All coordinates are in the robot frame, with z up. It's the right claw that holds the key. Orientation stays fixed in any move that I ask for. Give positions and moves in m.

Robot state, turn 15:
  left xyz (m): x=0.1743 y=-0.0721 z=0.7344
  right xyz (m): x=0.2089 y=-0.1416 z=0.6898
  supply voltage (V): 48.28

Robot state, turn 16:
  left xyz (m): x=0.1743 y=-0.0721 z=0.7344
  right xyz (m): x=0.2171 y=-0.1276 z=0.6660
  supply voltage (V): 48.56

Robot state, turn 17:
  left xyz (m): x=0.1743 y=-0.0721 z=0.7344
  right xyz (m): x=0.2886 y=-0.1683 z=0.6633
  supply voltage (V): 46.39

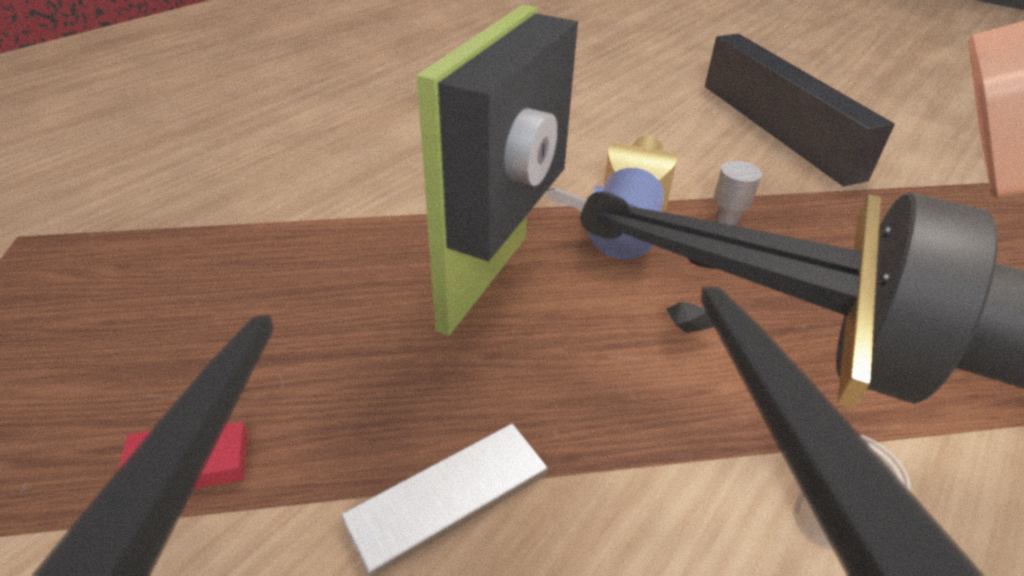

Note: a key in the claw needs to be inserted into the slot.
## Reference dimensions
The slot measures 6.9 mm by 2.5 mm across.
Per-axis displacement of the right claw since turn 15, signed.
x=0.0797 y=-0.0267 z=-0.0265
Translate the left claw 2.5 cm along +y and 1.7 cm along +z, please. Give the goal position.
x=0.1743 y=-0.0471 z=0.7514
